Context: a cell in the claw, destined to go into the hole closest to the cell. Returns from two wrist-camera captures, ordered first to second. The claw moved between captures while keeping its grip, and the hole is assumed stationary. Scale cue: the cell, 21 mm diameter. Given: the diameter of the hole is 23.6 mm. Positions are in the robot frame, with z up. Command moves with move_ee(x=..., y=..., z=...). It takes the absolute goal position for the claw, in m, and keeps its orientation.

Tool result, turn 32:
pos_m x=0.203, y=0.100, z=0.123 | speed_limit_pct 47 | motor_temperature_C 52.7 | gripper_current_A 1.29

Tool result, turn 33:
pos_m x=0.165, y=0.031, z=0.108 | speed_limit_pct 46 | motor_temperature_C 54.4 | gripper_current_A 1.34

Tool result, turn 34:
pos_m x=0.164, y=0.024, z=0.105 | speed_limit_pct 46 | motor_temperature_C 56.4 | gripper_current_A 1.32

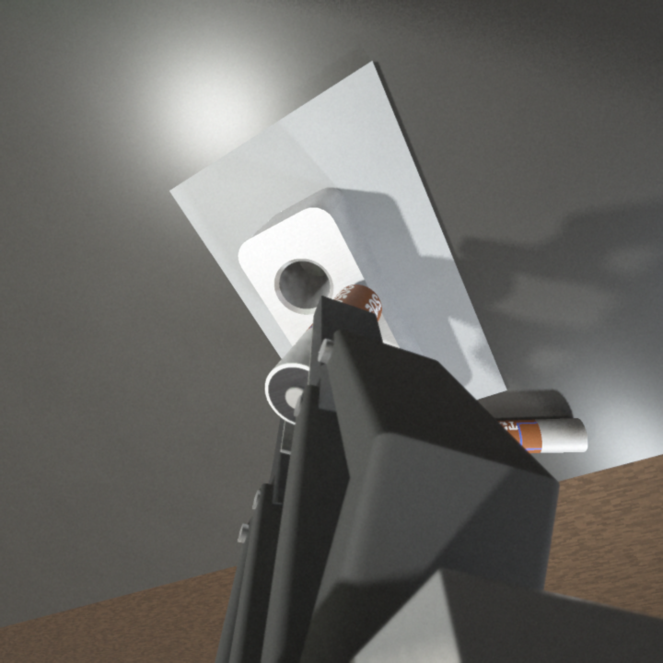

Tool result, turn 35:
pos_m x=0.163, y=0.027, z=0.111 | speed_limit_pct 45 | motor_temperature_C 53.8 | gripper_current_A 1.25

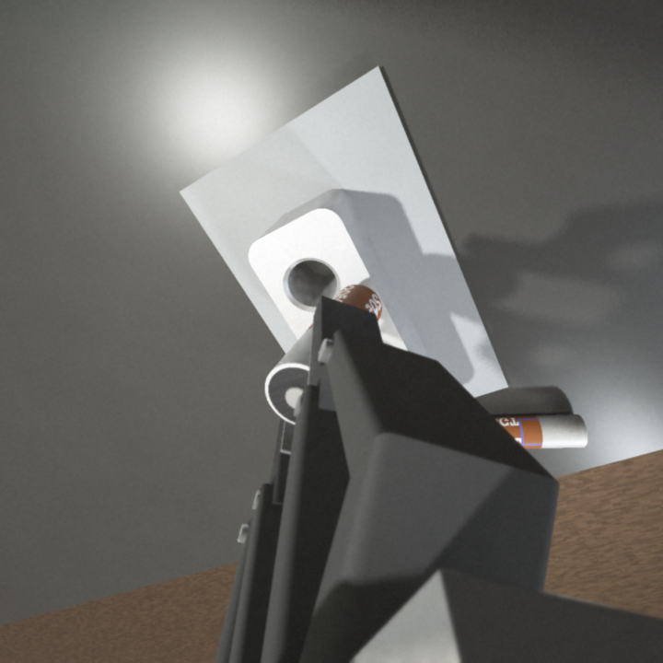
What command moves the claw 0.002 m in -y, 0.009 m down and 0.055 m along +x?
move_ee(x=0.218, y=0.025, z=0.102)
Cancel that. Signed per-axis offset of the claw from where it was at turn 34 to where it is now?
x=-0.001, y=0.003, z=0.006
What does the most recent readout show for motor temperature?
53.8 C
